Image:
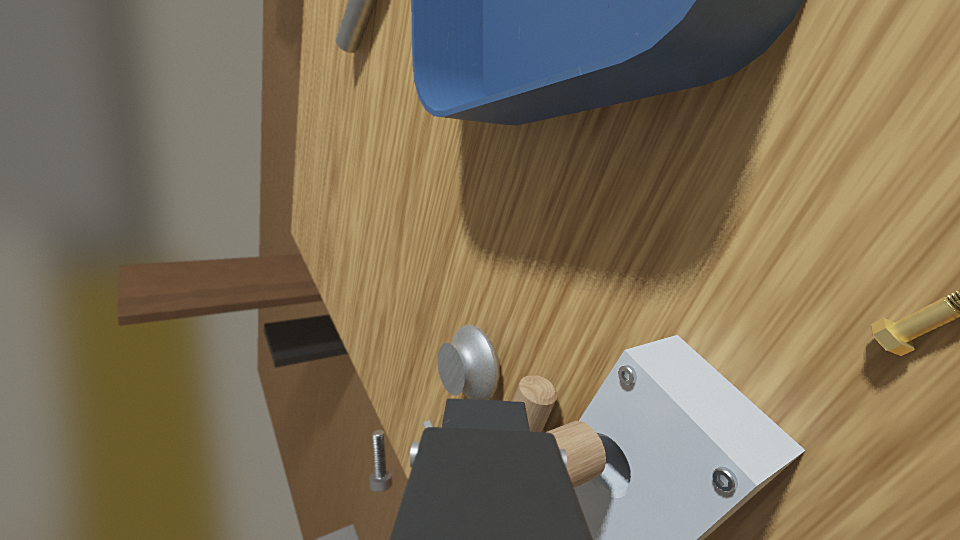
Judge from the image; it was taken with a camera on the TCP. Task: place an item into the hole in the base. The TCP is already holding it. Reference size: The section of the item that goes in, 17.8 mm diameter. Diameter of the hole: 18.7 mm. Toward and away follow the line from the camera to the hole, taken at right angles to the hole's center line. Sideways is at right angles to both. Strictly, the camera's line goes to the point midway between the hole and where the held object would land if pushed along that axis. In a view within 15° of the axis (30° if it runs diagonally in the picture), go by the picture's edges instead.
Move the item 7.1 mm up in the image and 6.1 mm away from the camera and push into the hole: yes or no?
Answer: No. That move goes the wrong way. Shift the item 7.1 mm down in the image and 6.1 mm away from the camera. Then push it straight in.

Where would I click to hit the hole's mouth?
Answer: (605, 464)

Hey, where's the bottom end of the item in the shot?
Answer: (588, 446)

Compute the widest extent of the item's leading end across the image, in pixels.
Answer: 47 px

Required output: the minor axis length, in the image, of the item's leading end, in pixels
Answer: 28 px

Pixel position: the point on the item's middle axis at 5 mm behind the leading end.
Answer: (577, 451)

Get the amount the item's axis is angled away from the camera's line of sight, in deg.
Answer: 50 deg

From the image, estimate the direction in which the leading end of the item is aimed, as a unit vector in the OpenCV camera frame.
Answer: [0.83, -0.10, 0.55]

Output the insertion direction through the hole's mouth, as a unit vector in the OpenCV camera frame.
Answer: [0.82, -0.09, 0.56]

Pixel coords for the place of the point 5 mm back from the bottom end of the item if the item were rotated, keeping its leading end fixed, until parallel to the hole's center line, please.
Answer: (577, 451)

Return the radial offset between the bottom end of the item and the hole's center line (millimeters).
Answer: 9.4 mm
